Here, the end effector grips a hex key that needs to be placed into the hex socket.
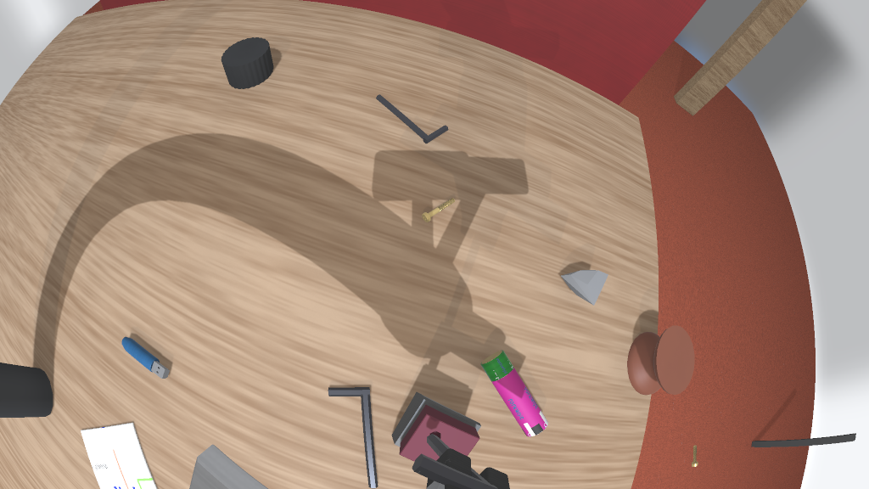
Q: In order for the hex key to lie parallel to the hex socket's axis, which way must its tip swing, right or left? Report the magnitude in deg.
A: 12° right
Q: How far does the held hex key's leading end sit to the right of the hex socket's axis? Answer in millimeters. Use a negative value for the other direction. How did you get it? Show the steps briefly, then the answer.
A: Tip at [431, 439], hex socket at [435, 436]
Gap along the axis ≈ 10.6 mm
Pushed straight in, it lands at [430, 430]
Its miss has a component of 3.7 px left
Scale that way ≈ 1.89 px/mm
Offset = 3.7 / 1.89 = 2.0 mm
=> -2.0
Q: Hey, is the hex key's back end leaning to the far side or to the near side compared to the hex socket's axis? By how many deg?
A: 11° to the near side
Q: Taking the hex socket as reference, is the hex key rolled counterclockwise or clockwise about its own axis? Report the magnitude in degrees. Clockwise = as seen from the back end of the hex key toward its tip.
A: 3° clockwise
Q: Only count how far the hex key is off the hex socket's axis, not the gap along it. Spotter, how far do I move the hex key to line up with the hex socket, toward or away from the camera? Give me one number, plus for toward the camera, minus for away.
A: -4.0 mm
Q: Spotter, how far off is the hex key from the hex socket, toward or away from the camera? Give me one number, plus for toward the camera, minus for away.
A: +4.0 mm
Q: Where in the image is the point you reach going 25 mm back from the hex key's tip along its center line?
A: [445, 453]
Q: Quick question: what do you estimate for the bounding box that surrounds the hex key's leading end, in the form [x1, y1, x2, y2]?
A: [426, 433, 437, 444]
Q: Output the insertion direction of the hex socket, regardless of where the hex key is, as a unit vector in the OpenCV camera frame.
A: [-0.06, 0.12, 0.99]
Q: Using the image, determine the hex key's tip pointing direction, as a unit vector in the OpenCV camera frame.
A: [-0.24, 0.32, 0.92]
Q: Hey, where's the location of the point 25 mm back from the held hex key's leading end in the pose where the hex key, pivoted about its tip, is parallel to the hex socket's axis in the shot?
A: [434, 464]
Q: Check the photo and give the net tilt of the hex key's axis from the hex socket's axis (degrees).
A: 16
